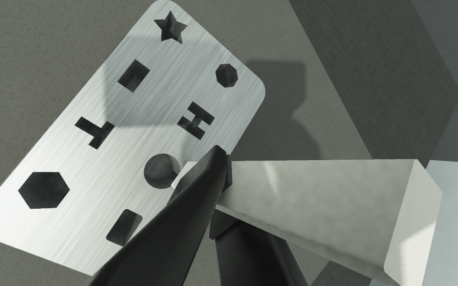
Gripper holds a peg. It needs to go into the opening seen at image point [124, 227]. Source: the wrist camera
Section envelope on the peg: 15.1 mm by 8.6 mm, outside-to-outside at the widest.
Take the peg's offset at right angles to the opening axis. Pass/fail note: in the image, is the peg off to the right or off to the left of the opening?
Off to the right
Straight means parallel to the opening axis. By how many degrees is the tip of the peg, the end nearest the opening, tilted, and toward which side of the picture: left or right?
6° to the left
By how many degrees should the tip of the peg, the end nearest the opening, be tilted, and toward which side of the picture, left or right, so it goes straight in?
6° to the right
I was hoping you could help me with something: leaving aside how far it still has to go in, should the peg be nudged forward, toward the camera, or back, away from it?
back
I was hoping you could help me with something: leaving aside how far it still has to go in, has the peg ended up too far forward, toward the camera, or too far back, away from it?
forward
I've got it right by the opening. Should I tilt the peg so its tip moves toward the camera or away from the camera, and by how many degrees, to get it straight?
Tip toward the camera, 4°
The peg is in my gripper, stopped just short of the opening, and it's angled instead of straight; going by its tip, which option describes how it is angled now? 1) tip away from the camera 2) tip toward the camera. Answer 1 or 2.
1
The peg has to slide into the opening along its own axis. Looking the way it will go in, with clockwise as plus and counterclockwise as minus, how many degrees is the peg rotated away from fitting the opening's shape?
+4°
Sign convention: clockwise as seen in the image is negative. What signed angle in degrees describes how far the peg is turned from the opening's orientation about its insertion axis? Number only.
-4
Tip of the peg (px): (186, 177)
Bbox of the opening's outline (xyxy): [104, 207, 144, 247]
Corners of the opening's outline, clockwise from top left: (125, 207), (144, 217), (124, 247), (104, 238)
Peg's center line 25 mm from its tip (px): (203, 181)
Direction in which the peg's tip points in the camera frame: [-0.46, 0.08, 0.89]
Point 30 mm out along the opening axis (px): (121, 255)
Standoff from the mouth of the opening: 9.8 mm
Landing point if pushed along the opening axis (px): (182, 175)
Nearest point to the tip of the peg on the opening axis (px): (124, 235)
